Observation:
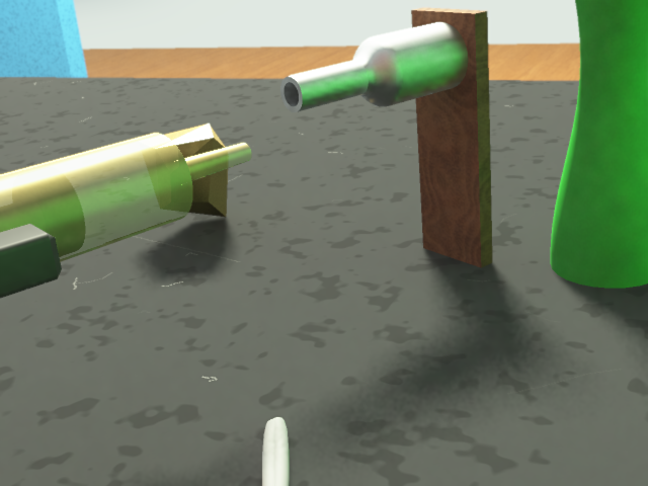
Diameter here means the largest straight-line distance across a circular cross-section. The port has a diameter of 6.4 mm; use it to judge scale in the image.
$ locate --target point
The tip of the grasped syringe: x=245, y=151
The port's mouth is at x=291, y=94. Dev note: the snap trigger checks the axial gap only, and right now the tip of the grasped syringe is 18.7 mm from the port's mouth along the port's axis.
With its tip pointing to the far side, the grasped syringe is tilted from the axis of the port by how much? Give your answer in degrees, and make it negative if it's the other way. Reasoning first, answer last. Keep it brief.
If it were straight, the grasped syringe would be seen about 59° from end-on
It's seen about 52° from end-on
Its tail end leans 59 - 52 = 7° to the near side, so its tip points to the far side
Answer: 7

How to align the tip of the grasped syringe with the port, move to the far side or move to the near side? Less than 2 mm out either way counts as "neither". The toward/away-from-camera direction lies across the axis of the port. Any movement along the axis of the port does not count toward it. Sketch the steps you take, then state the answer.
Tip at x=245, y=151, port at x=291, y=94
Gap along the axis ≈ 18.7 mm
Pushed straight in, it lands at x=305, y=134
Its miss has a component of 3.1 px to the near side
Scale that way ≈ 2.2 px/mm
Offset = 3.1 / 2.2 = 1.4 mm
Answer: neither

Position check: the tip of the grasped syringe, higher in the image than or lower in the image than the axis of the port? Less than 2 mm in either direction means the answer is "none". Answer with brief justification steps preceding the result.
Tip at x=245, y=151, port at x=291, y=94
Gap along the axis ≈ 18.7 mm
Pushed straight in, it lands at x=305, y=134
Its miss has a component of 42.4 px toward the bottom of the picture
Scale that way ≈ 3.9 px/mm
Offset = 42.4 / 3.9 = 10.9 mm
Answer: lower

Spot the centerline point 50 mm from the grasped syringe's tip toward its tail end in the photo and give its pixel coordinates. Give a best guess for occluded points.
x=66, y=207

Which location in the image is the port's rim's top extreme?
x=288, y=82

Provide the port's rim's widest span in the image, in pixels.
25 px

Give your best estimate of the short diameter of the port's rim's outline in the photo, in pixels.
14 px

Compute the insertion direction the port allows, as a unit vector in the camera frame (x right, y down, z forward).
[0.78, -0.29, 0.55]

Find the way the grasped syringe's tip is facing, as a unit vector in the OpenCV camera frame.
[0.70, -0.30, 0.64]

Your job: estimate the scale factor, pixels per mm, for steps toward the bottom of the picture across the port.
3.9

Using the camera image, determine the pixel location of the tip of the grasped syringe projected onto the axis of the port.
x=230, y=109
